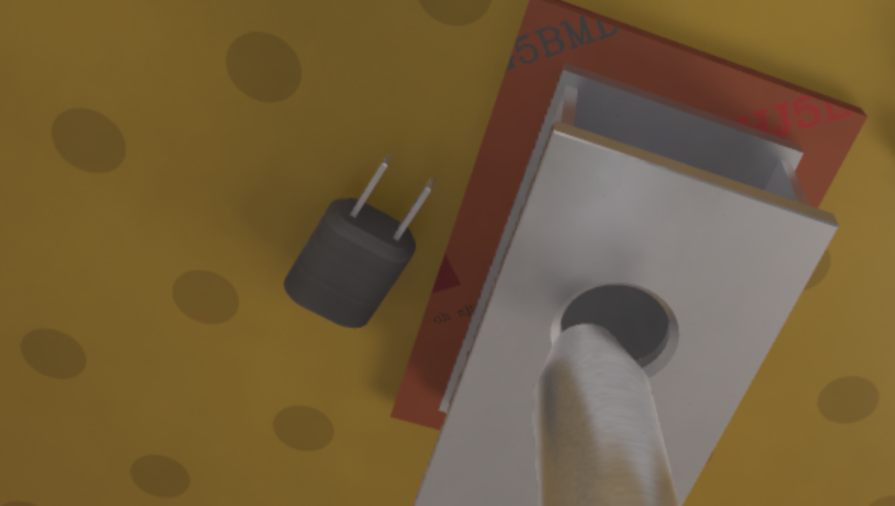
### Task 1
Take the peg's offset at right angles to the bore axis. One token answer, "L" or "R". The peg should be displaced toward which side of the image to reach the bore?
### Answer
R
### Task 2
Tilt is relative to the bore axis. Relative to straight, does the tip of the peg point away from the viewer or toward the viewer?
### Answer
toward
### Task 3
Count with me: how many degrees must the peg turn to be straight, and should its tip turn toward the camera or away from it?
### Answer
2.6 degrees, away from the camera.
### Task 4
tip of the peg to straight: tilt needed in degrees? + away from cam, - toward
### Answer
+2.6°
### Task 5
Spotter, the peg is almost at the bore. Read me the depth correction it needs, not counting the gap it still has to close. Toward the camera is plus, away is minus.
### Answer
-2.7 mm
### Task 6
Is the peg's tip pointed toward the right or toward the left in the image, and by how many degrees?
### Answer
Toward the left, 7.9°
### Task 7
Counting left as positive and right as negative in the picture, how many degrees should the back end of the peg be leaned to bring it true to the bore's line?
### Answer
7.9°
